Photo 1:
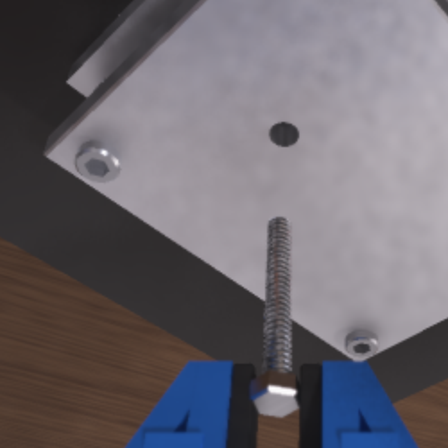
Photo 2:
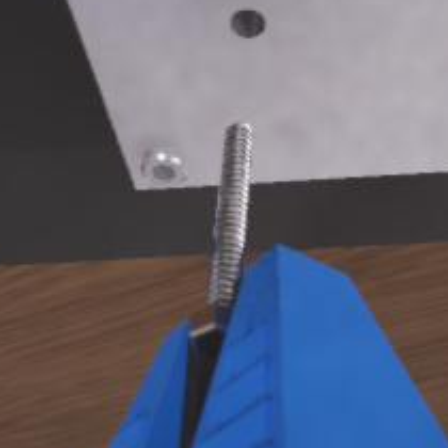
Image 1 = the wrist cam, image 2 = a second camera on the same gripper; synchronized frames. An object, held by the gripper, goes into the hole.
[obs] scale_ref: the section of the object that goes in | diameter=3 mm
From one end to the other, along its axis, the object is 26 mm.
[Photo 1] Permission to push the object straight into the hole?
Not yet. Swing the object's rear end 2.8 degrees to the far side, pivoting on its tip. Then slide it straight in.
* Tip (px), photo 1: (279, 224)
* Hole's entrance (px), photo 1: (284, 134)
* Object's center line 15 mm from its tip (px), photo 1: (277, 318)
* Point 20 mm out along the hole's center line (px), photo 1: (278, 243)
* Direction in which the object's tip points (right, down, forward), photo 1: [-0.03, -0.78, 0.62]
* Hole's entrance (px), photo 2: (247, 23)
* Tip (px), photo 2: (239, 131)
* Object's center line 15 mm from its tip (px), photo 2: (228, 242)
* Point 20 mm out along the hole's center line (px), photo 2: (240, 152)
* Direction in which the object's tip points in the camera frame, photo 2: [0.02, -0.78, 0.62]
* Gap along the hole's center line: 17 mm
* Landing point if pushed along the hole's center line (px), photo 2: (246, 23)
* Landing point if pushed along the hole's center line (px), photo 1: (283, 133)
